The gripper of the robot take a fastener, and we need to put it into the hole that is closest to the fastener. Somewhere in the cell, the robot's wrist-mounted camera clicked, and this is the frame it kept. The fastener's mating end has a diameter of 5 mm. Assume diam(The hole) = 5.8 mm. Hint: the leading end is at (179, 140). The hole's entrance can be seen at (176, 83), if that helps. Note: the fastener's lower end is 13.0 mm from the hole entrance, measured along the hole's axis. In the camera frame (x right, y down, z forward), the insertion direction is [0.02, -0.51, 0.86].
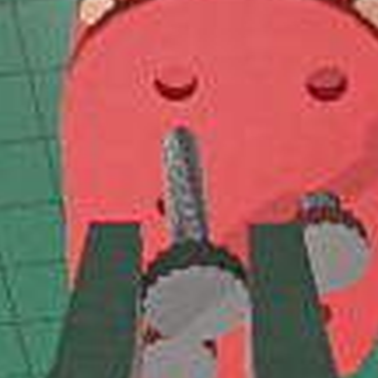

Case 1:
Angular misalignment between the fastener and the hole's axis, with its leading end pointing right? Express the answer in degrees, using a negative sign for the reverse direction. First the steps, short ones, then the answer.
Leading end at (179, 140)
20 mm back along its center line: (190, 248)
If it were straight, that would be at (176, 239)
The difference has a component of 14.0 px right
At about 8.7 px/mm, that's 14.0 / 8.7 = 1.6 mm
Its back end leans asin(1.6 / 20) = 5° that way, so its leading end points left
So: -5

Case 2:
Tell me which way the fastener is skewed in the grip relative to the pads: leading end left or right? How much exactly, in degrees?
left, 5°

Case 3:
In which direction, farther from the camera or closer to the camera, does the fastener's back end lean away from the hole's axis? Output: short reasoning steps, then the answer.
If it were straight, the fastener would be seen about 34° from end-on
It's seen about 39° from end-on
Its back end leans 39 - 34 = 5° farther from the camera, so its leading end points closer to the camera
So: farther

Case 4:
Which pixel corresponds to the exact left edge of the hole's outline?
(154, 83)

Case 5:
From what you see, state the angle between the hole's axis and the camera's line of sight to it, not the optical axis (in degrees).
32°

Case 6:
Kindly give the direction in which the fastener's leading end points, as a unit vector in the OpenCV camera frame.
[-0.06, -0.58, 0.82]

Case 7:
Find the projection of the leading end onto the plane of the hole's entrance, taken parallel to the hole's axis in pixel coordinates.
(180, 85)

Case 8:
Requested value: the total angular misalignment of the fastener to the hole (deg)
6°
